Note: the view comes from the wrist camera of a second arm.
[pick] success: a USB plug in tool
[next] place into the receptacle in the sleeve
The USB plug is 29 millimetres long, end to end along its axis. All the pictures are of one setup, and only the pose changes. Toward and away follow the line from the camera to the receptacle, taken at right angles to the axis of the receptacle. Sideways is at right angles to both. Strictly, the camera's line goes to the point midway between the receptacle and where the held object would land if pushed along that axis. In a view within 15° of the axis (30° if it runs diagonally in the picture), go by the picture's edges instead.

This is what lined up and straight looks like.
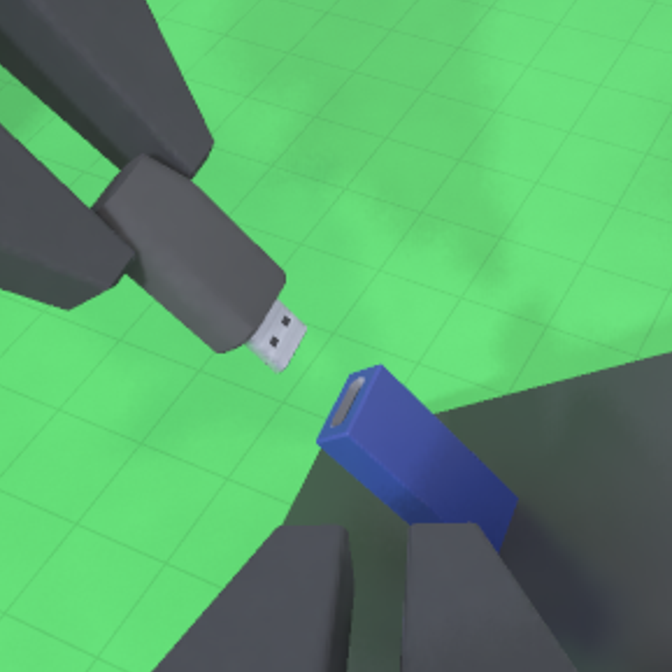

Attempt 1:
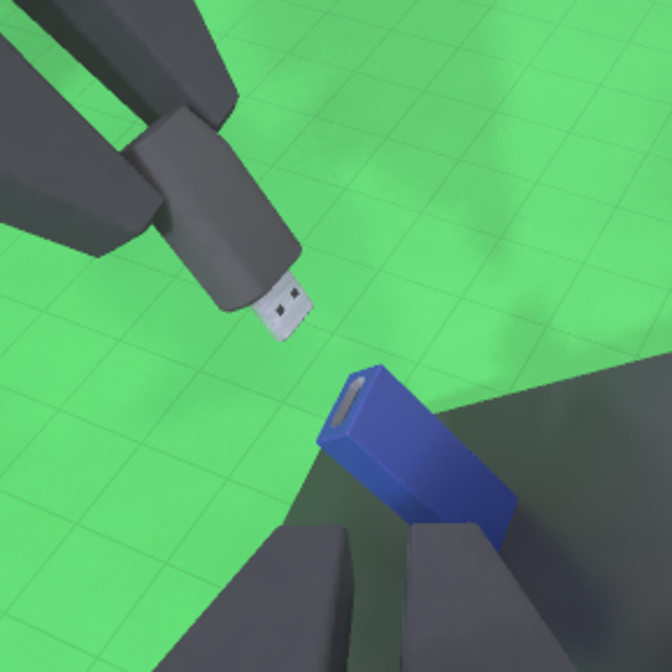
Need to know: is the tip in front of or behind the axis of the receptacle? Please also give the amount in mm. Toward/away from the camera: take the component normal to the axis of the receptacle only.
2.2 mm behind
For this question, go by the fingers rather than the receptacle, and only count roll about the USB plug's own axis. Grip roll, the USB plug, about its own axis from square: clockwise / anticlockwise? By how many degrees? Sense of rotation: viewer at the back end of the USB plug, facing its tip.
0°
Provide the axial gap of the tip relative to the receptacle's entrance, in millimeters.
12.0

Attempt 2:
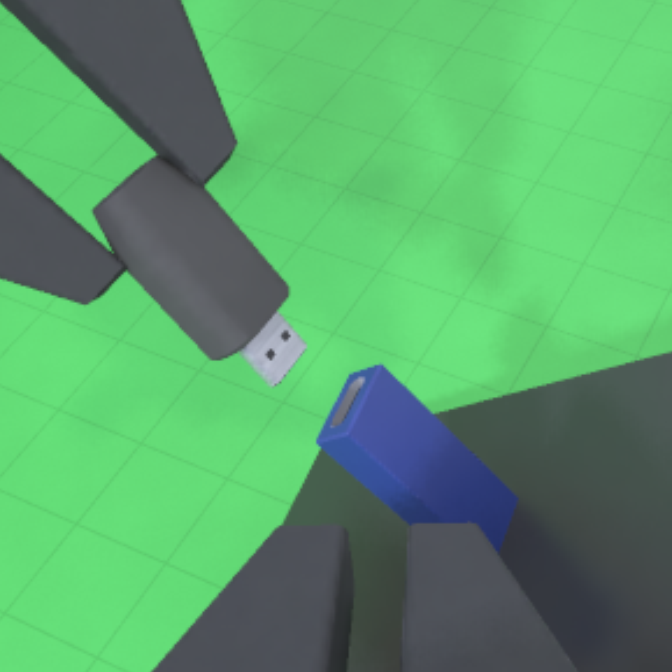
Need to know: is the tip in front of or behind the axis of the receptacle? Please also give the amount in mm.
2.2 mm in front
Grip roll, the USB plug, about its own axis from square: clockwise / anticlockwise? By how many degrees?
29° anticlockwise
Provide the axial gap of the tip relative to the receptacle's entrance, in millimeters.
10.3

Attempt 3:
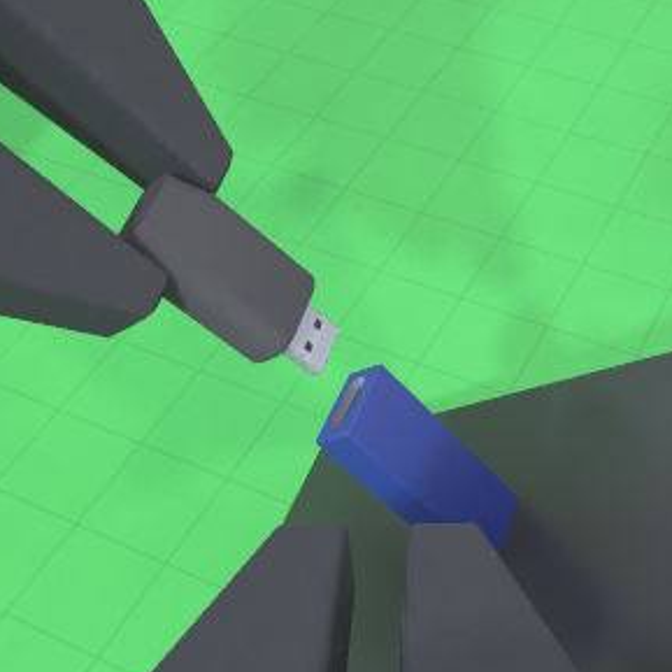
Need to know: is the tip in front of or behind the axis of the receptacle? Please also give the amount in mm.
0.4 mm in front
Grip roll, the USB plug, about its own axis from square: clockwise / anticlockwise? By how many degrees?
0°
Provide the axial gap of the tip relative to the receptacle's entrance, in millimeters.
7.2

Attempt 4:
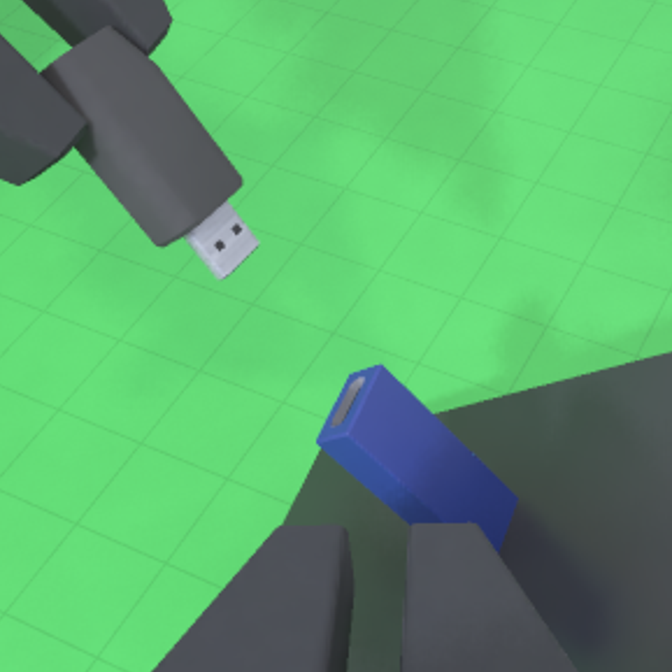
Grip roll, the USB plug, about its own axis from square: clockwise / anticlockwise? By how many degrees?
0°
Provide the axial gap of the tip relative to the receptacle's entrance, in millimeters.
23.3

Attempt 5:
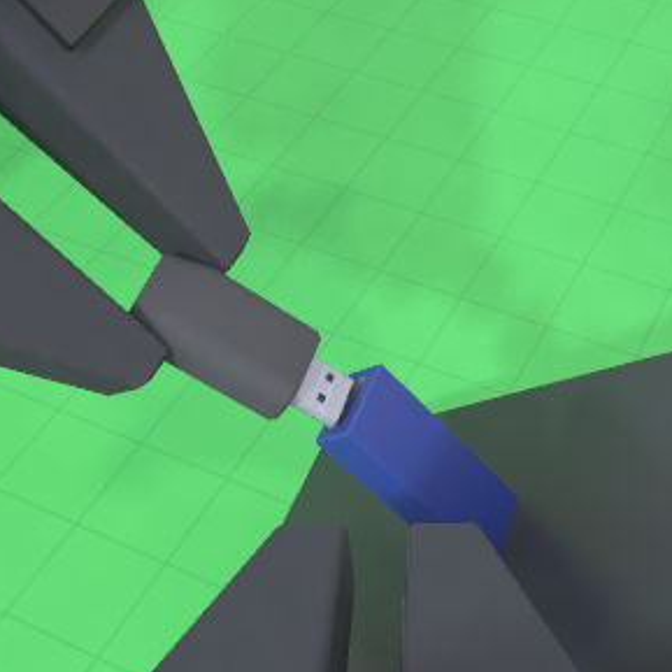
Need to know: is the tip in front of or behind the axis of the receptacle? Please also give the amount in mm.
1.2 mm in front
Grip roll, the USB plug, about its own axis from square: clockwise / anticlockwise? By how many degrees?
12° anticlockwise
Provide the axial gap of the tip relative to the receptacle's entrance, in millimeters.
0.8

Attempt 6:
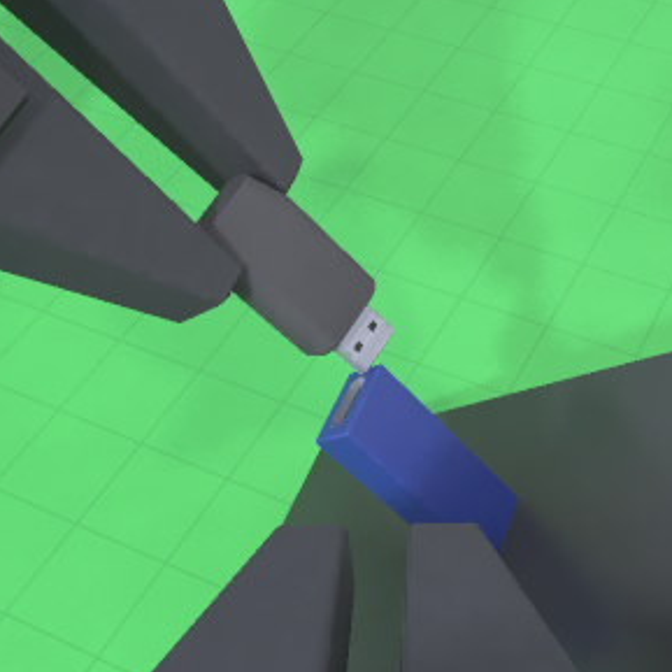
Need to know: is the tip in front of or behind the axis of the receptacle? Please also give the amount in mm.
3.9 mm behind
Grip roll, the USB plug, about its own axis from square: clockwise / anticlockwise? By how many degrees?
19° clockwise
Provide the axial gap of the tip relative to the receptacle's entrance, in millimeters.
0.3
